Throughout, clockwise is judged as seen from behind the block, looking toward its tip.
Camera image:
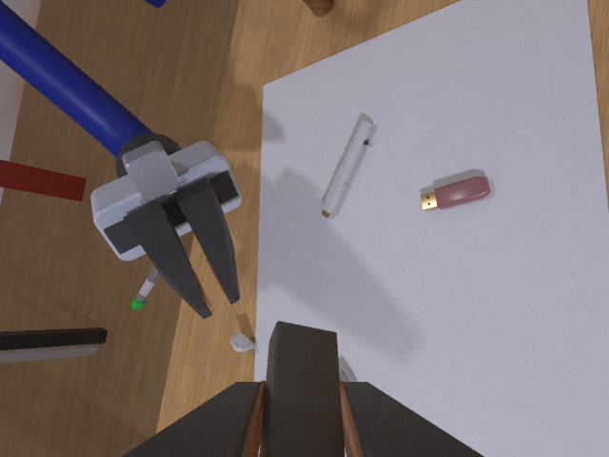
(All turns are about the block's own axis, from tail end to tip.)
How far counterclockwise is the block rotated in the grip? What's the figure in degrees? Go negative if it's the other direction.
-16
